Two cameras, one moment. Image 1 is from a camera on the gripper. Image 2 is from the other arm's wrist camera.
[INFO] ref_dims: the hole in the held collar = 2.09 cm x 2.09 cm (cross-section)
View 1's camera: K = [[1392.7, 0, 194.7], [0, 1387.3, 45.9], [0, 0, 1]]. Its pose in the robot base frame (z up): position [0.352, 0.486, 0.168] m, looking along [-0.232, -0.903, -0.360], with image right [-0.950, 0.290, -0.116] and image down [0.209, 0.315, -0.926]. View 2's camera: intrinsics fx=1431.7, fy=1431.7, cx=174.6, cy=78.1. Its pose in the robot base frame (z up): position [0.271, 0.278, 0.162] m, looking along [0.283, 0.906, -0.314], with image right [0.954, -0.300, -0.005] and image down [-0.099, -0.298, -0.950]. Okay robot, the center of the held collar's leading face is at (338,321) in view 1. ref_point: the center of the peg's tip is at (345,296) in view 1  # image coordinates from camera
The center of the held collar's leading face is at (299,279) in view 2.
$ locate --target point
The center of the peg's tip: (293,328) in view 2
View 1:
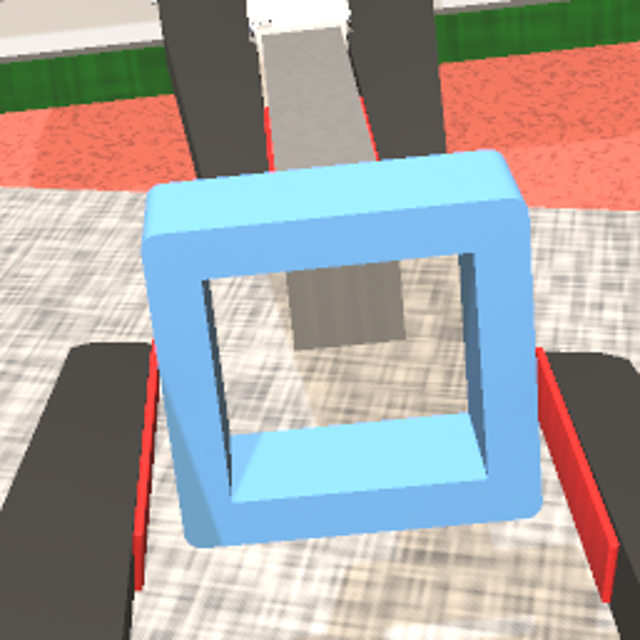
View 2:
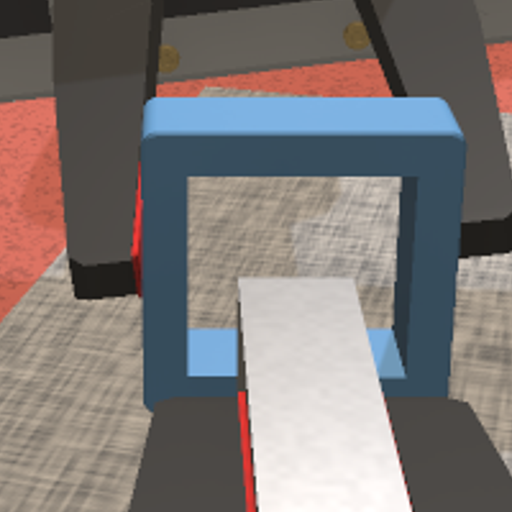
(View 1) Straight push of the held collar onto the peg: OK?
Yes. It's lined up and straight, so push it straight on.
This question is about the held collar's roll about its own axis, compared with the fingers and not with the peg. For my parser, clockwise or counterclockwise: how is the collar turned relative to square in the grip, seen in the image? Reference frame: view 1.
counterclockwise
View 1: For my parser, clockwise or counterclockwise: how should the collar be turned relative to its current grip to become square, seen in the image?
clockwise
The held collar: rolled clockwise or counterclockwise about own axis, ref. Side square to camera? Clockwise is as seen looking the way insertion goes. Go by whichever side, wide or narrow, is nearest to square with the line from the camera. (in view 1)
Clockwise
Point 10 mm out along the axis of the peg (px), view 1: (356,358)
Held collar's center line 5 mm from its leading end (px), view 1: (343,353)
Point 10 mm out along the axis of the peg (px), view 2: (285,276)
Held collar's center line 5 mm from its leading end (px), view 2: (295,255)
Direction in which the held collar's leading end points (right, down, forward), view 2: [0.00, 0.34, -0.94]
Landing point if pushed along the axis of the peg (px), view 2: (305,313)
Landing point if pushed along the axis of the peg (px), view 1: (332,283)
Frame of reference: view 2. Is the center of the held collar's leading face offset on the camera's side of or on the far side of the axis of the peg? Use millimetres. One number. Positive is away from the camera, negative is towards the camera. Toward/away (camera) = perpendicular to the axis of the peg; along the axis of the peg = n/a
-1.3
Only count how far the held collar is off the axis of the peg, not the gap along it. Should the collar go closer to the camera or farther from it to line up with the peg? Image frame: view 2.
Farther
